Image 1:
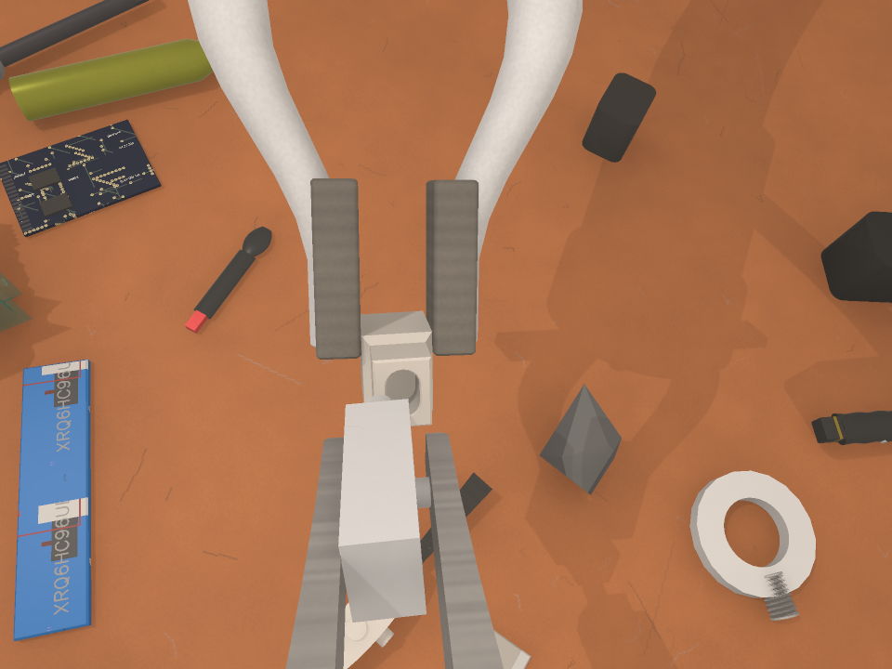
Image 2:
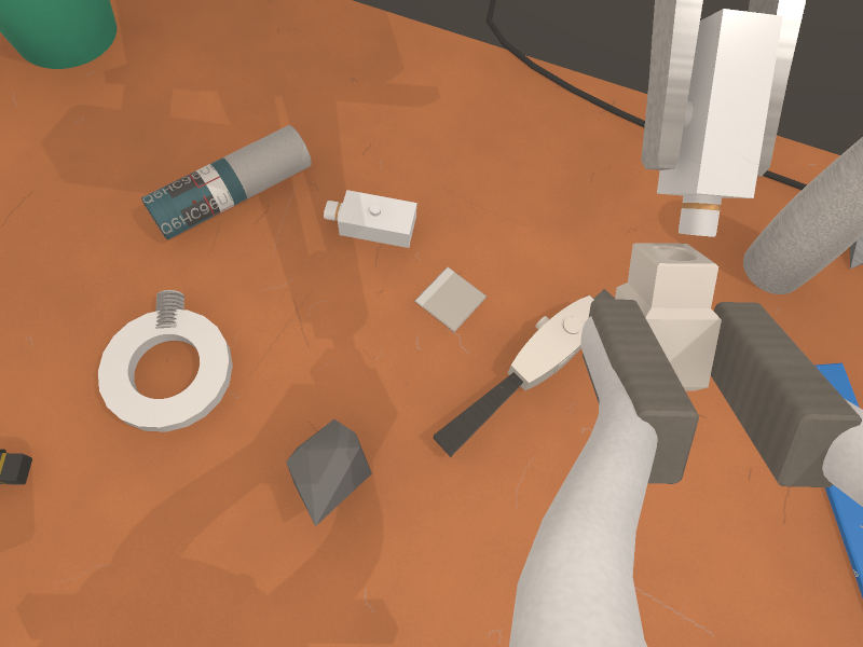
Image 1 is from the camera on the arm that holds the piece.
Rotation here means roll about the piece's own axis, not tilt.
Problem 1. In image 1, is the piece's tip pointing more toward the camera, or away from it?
away

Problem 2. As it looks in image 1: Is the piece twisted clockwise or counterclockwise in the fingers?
counterclockwise
